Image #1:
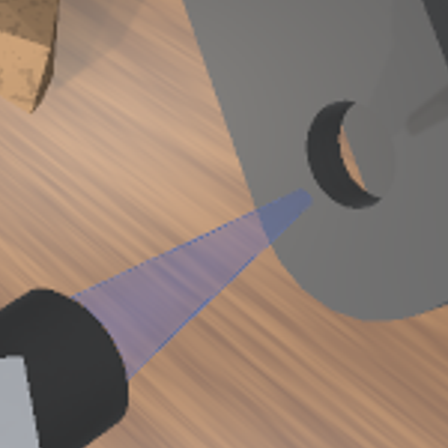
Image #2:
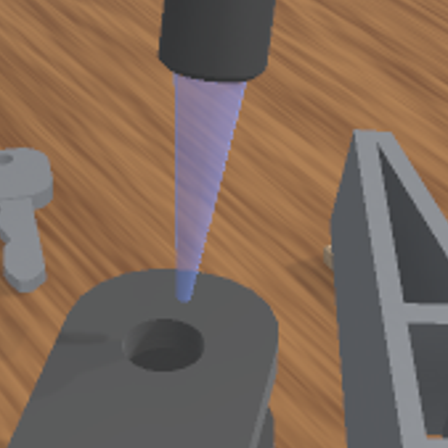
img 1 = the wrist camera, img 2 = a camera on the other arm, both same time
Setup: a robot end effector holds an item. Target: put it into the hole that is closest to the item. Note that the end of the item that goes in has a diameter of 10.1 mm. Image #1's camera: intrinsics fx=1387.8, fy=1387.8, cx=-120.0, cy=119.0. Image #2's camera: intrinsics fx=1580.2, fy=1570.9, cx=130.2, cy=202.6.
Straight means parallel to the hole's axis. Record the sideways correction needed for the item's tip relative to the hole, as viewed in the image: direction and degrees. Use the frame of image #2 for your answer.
Right, 7°

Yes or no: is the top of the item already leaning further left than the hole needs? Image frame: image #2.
no

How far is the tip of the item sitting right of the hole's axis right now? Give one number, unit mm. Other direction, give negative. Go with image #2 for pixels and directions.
3

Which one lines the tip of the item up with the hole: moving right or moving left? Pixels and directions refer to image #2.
Left

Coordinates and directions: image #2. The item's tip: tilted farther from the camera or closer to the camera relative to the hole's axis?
Closer

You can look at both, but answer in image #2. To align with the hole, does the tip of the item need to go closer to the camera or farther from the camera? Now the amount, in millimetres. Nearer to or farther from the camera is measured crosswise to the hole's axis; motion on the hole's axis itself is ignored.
Closer, 2 mm

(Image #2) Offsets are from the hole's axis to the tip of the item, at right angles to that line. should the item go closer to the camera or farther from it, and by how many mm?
closer to the camera, 2 mm
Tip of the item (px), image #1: (304, 197)
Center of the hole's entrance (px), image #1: (349, 154)
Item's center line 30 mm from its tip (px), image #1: (109, 330)
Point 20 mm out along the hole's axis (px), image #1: (217, 187)
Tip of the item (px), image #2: (183, 298)
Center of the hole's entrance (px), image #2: (163, 344)
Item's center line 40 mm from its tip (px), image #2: (216, 28)
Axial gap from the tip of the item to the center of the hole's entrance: 6 mm
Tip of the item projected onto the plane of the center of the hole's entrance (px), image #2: (183, 333)
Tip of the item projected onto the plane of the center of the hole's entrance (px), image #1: (344, 187)

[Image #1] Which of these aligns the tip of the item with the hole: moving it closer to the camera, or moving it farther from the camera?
Closer

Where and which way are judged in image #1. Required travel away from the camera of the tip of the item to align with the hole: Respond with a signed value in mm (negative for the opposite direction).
-2
